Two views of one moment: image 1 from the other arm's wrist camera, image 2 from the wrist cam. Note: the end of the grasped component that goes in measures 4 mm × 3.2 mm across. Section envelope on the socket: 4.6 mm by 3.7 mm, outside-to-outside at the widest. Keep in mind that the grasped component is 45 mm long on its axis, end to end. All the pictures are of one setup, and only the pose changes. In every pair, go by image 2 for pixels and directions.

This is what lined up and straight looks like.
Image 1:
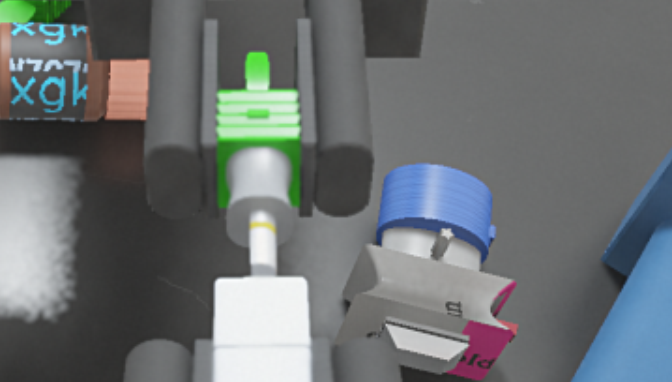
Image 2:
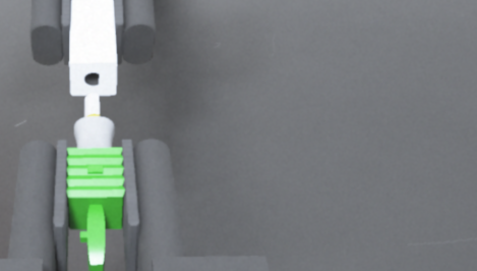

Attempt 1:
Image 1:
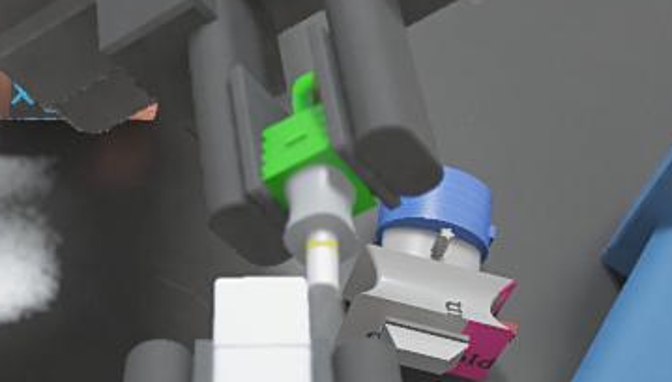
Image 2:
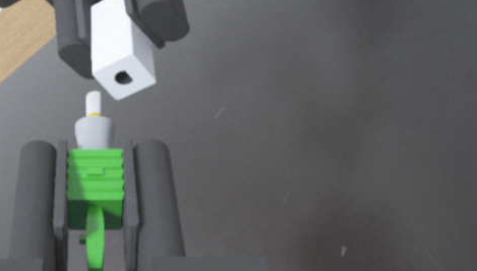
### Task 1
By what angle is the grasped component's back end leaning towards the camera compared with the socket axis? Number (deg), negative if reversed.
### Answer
-2

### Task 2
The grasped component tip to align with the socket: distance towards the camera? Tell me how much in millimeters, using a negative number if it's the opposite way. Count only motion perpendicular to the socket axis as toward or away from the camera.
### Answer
3.4
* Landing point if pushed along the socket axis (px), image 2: [95, 89]

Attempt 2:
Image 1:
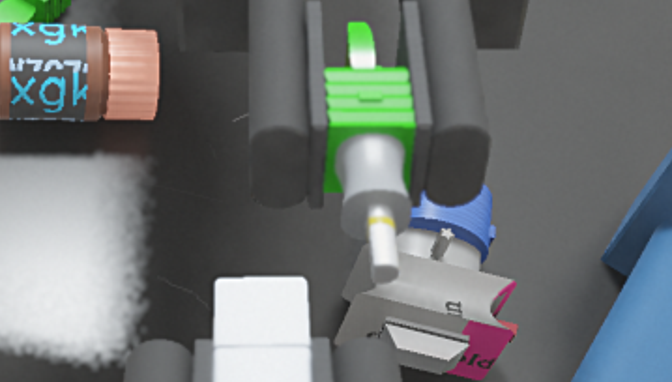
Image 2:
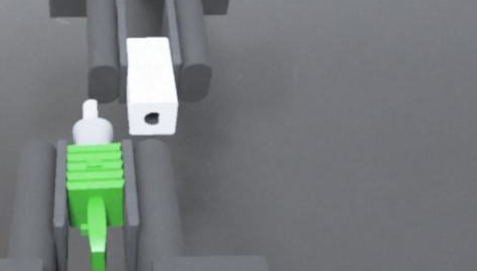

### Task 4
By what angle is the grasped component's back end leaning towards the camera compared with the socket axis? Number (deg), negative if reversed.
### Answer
5

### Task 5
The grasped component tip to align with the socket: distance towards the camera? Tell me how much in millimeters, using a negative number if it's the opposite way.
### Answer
-6.3
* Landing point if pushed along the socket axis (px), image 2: [91, 103]

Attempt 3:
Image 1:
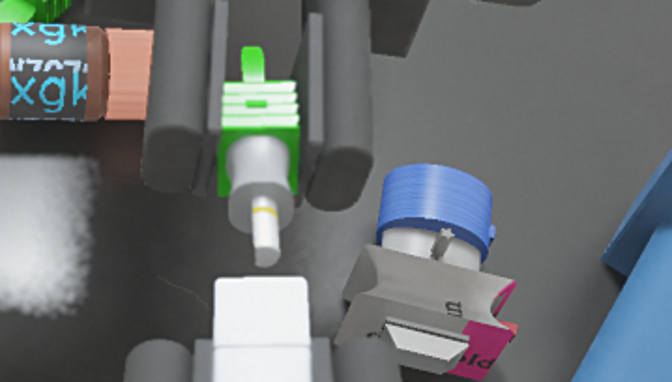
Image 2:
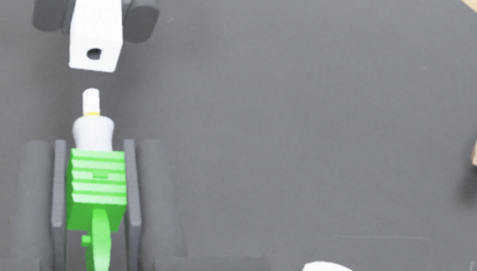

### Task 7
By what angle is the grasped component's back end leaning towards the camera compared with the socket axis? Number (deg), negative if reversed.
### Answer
-1

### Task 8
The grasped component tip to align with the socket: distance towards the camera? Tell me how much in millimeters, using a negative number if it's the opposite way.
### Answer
1.4
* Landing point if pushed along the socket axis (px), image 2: [92, 58]
